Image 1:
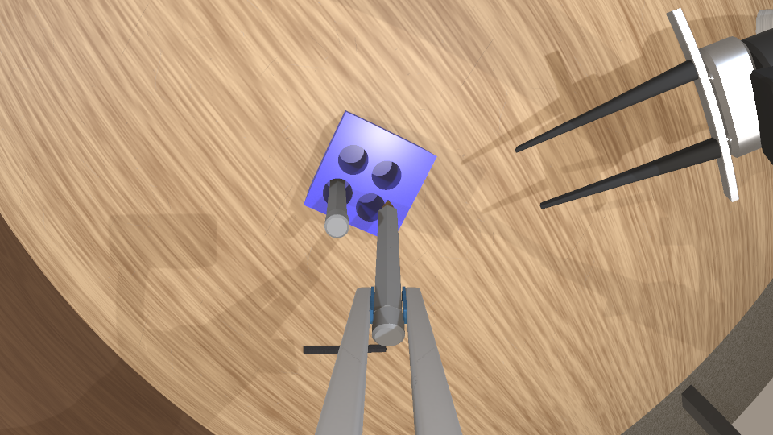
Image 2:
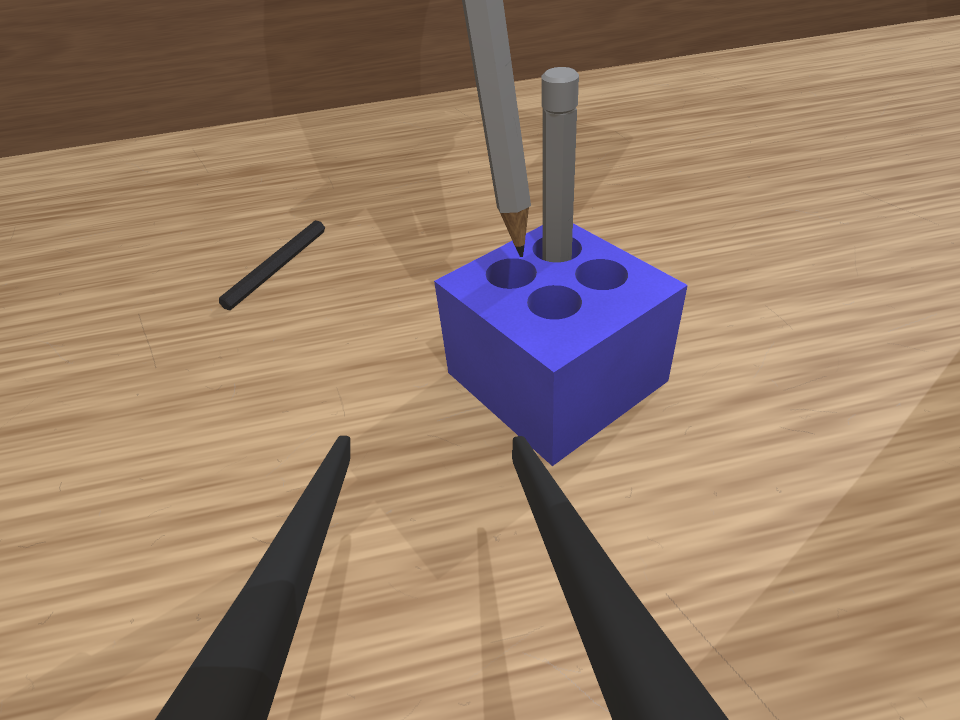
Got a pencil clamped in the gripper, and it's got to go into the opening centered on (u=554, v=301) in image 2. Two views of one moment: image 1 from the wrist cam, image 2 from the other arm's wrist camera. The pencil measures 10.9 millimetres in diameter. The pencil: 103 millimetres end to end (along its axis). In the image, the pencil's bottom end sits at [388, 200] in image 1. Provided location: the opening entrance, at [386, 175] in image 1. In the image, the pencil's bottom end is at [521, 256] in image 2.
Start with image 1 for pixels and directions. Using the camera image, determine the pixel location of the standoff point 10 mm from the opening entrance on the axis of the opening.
[388, 178]
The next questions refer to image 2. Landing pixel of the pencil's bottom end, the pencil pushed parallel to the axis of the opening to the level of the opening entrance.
[522, 292]
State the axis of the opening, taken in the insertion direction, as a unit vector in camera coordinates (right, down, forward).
[0.07, 0.72, 0.69]
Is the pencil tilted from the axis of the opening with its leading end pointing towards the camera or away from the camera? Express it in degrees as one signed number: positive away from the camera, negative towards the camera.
-10
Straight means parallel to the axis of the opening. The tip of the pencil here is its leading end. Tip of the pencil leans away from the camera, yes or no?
No
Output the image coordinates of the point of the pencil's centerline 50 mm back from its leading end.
[495, 87]
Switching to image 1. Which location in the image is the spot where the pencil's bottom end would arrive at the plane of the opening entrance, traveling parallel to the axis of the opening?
[385, 194]
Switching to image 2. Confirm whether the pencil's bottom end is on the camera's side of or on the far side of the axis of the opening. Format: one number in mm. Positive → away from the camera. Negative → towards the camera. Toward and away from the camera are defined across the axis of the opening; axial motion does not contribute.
5.1
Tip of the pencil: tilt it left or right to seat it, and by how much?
Left by 7°
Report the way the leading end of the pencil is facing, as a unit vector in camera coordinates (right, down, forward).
[0.18, 0.82, 0.54]
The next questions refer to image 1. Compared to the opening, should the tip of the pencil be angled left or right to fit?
Left.
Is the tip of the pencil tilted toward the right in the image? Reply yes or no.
yes
